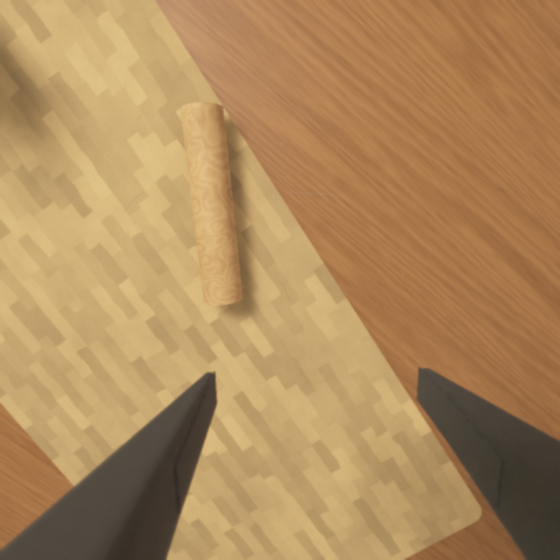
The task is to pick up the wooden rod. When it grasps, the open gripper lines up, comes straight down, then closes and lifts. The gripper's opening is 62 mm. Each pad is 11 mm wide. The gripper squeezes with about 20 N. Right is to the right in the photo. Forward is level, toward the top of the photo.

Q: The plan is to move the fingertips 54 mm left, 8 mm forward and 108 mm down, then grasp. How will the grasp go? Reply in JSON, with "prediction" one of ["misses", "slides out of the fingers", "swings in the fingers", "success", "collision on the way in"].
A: {"prediction": "misses"}

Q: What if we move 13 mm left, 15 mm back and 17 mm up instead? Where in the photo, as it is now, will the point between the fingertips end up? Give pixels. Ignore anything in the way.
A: (273, 464)

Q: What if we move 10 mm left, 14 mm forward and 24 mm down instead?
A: (284, 319)

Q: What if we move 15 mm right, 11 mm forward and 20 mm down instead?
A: (352, 329)

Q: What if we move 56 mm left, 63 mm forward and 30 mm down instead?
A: (156, 182)

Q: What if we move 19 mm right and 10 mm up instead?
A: (388, 402)

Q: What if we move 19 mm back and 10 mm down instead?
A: (312, 421)

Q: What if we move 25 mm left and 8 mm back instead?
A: (237, 409)
